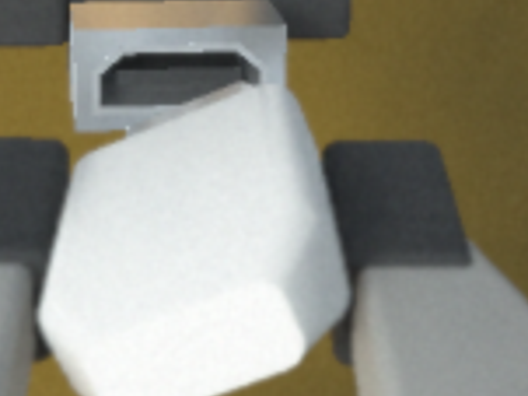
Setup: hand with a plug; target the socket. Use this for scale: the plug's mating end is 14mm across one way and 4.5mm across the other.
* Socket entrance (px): (180,78)
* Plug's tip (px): (195,127)
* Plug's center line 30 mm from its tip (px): (193,286)
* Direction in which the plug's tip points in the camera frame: [0.02, -0.37, 0.93]
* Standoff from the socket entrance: 12.1 mm
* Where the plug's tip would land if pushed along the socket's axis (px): (179,84)
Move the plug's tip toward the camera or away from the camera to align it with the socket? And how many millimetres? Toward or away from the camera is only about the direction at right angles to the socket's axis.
Toward, 0.5 mm
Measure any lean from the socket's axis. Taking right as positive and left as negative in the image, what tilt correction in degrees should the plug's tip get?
-6°
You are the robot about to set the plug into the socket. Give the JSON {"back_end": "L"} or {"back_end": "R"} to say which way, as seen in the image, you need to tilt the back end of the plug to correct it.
{"back_end": "R"}
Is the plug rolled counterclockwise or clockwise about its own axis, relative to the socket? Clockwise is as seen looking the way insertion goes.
Counterclockwise
